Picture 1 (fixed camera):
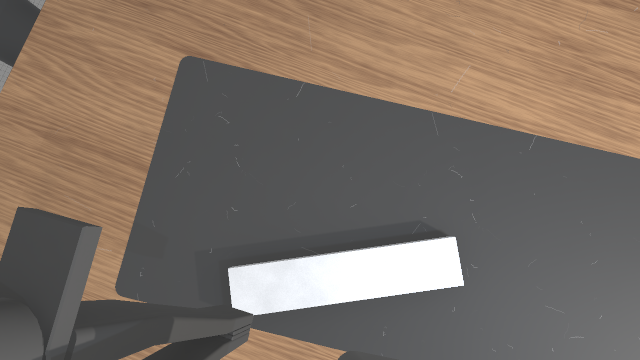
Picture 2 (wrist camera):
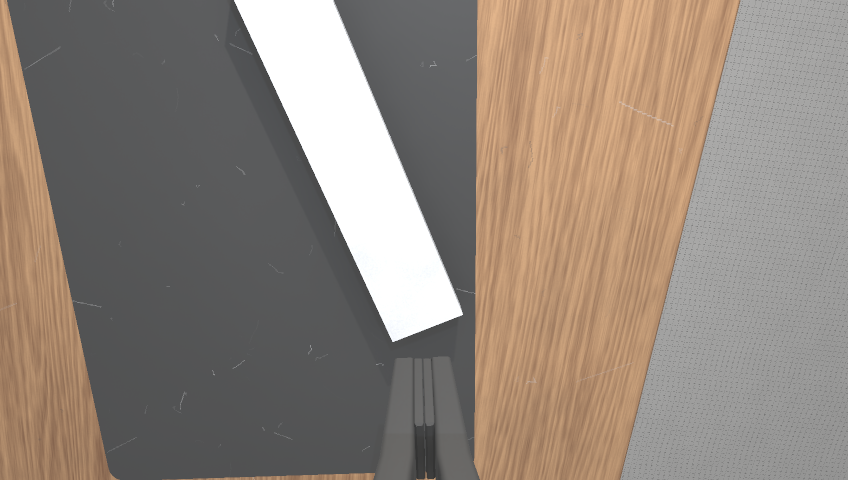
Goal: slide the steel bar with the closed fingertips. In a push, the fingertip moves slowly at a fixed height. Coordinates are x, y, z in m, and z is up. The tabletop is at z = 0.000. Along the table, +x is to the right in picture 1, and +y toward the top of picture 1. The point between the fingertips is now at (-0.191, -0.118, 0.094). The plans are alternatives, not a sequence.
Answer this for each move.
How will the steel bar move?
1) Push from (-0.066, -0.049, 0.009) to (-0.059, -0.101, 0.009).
It slides, and turns clockwise by about 15° (seen from above).
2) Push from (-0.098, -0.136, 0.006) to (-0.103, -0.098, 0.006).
It slides, and turns counterclockwise by about 20° (seen from above).
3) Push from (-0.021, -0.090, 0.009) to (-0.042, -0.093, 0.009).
It slides along with almost no turn.
